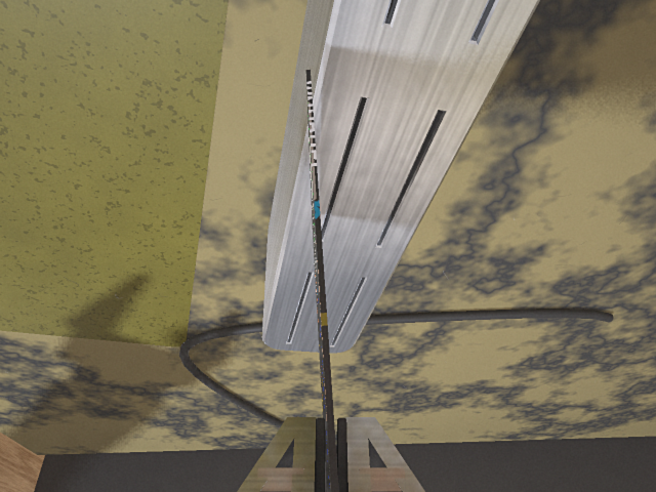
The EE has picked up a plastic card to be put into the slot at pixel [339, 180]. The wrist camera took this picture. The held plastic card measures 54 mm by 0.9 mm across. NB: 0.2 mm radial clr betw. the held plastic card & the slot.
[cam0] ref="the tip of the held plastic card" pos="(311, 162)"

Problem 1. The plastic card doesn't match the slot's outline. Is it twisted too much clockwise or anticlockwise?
anticlockwise
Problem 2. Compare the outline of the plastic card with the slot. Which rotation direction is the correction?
Clockwise
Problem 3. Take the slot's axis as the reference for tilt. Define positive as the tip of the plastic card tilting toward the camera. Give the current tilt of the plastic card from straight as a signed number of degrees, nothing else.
4
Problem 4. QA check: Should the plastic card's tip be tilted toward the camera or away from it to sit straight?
The tip should be tilted 4° away from the camera.
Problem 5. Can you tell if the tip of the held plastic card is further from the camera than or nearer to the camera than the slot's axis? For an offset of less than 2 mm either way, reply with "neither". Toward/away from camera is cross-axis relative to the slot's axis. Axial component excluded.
nearer
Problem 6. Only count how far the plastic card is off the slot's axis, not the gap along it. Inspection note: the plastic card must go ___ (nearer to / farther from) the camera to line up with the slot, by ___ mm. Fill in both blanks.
Farther from, 13.6 mm
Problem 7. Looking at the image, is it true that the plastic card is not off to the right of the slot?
Yes
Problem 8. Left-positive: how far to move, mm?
-7.2 mm
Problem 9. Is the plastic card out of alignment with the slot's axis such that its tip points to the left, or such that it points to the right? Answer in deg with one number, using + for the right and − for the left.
-2
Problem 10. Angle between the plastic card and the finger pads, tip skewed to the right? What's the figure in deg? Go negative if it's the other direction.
-4
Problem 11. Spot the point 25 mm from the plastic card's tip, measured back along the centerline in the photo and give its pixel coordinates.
(316, 243)
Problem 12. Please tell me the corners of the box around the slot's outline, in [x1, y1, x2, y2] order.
[319, 102, 365, 238]
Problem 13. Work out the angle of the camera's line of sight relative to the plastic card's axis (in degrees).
46
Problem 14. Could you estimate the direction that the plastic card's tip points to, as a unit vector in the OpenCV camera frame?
[-0.07, -0.83, 0.55]
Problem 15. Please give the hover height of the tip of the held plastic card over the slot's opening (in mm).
7.0
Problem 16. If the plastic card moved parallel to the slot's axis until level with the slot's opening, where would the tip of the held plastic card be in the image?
(311, 143)
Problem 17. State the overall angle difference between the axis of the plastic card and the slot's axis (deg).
4
